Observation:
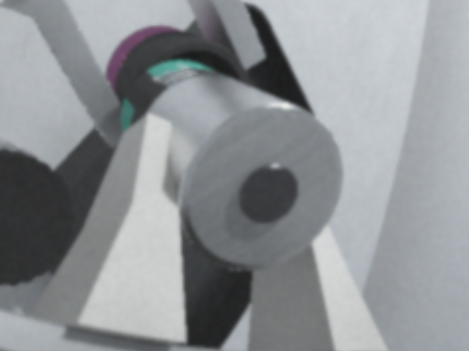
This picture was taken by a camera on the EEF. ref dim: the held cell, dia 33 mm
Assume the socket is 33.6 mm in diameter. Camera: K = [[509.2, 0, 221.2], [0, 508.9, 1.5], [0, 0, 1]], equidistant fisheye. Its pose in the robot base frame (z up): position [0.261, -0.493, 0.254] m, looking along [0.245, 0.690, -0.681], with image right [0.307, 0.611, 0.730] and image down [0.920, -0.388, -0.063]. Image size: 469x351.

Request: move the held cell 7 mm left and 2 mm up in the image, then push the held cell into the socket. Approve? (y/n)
No. That move goes the wrong way. Swing the held cell's back end 6° right and 4° down in the image, pivoting on its tip. Shift the held cell 7 mm right and 2 mm up in the image. Then slide it straight in.

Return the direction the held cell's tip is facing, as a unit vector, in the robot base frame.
[0.11, 0.44, -0.89]

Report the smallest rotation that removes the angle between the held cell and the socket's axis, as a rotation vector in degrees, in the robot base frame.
[-4, 6, 2]

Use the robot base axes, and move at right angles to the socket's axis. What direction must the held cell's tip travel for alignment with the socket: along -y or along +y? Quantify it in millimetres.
+y, 7 mm

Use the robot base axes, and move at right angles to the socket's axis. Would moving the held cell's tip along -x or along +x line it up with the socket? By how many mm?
+x, 1 mm
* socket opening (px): (194, 104)
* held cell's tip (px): (177, 117)
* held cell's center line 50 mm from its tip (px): (244, 173)
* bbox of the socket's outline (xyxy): [141, 50, 243, 156]
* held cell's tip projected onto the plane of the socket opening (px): (172, 113)
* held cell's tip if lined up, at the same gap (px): (199, 108)
